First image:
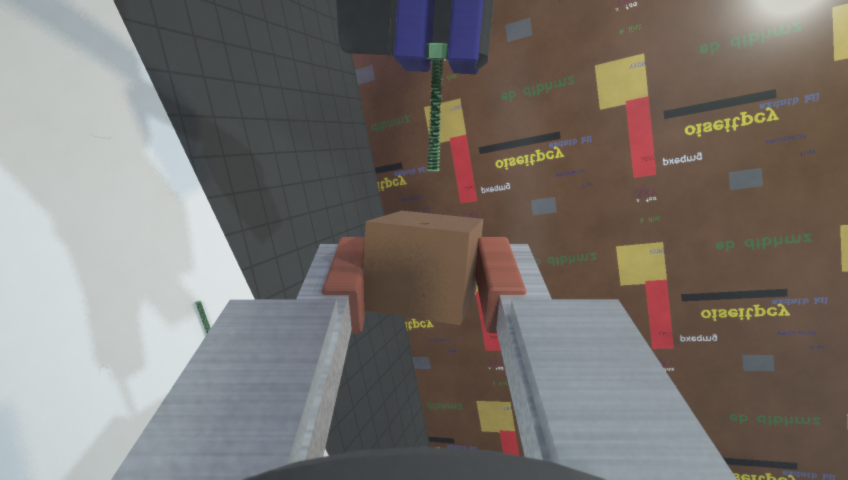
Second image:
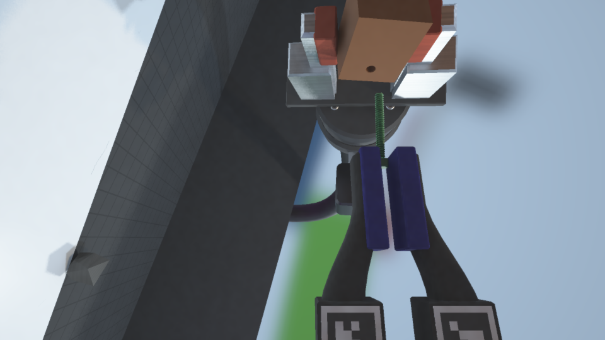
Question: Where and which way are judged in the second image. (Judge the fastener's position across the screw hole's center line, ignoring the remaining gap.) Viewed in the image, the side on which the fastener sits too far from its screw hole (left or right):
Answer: Right
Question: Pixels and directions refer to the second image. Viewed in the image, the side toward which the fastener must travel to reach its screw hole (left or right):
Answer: Left
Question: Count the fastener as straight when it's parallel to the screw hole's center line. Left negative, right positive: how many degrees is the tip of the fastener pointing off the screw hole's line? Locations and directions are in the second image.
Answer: 4°
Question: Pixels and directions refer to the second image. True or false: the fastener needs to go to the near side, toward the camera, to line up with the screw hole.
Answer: False
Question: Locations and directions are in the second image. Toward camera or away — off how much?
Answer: 1 mm toward the camera.
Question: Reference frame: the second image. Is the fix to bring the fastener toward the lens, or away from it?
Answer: Away from the lens, 1 mm.
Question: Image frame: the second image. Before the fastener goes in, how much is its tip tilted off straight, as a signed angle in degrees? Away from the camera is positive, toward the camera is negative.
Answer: -8°
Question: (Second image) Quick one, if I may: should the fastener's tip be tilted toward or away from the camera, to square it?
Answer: Away
